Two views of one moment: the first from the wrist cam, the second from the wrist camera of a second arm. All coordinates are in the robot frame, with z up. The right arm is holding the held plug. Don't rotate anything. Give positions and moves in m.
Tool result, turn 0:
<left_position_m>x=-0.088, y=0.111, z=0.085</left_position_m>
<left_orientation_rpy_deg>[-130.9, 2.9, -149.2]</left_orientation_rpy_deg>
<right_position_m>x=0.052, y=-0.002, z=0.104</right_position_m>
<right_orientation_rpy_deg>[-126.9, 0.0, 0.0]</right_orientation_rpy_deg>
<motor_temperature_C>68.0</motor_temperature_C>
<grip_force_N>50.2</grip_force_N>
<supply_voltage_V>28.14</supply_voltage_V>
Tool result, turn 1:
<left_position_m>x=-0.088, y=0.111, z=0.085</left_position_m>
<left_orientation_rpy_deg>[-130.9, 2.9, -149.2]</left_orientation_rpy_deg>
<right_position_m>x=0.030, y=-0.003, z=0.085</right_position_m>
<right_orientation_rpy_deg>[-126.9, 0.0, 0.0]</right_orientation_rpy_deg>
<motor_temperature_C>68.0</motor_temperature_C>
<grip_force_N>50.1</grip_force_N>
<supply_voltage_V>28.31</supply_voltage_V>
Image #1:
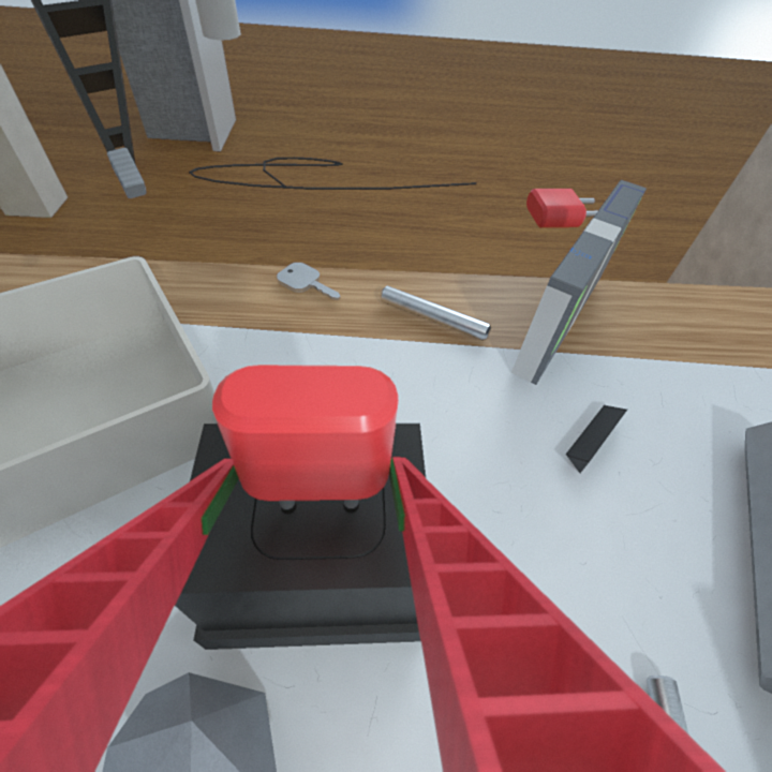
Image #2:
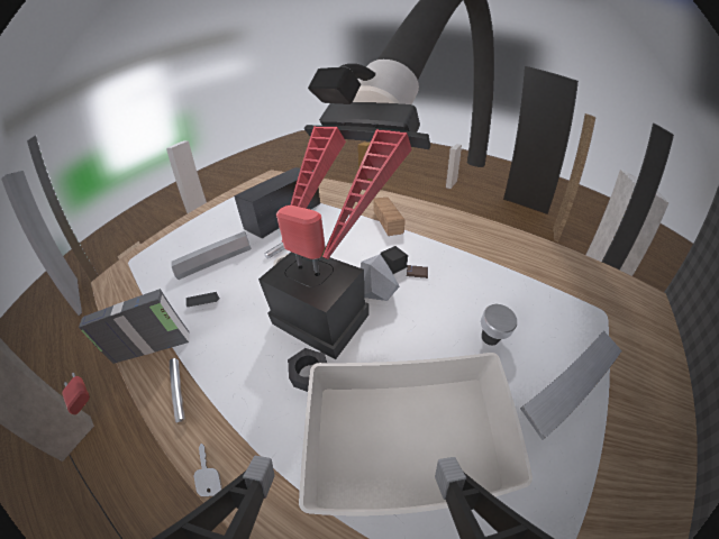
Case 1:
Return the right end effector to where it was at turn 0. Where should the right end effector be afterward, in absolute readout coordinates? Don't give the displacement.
x=0.052, y=-0.002, z=0.104
